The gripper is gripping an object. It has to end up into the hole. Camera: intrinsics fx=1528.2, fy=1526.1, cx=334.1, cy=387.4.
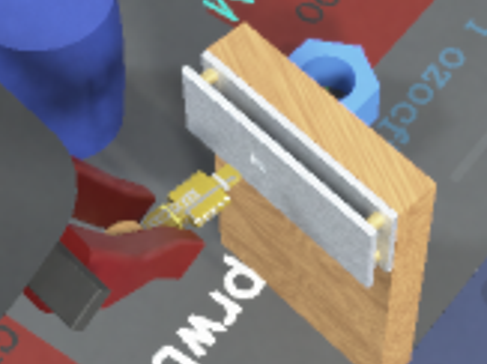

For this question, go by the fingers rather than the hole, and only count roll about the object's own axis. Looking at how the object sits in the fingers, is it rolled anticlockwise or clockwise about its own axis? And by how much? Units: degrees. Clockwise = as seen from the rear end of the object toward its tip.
Can't tell exactly from this view: somewhere between 17° clockwise and 55° anticlockwise. I'd look again from closer, or from another side.
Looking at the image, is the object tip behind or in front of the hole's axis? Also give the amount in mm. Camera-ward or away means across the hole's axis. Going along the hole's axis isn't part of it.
Can't tell exactly from this view: probably between 10 mm in front and 1 mm behind. A closer look or another angle would help.
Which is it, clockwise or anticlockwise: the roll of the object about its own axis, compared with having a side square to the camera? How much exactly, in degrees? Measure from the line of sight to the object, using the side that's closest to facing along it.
Unclear from this view: somewhere between 29° clockwise and 44° anticlockwise. I'd look again from closer, or from another side.
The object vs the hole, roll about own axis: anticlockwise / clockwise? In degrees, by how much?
Hard to tell from this view: somewhere between 45° clockwise and 27° anticlockwise. I'd look again from closer, or from another side.
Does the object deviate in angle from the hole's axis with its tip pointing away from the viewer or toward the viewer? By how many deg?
0°
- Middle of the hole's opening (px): [257, 162]
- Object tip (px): [234, 171]
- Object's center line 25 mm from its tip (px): [177, 215]
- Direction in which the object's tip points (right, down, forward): [0.72, -0.61, 0.33]
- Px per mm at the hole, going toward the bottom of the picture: 3.0
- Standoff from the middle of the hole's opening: 10 mm
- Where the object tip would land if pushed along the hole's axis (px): [256, 154]
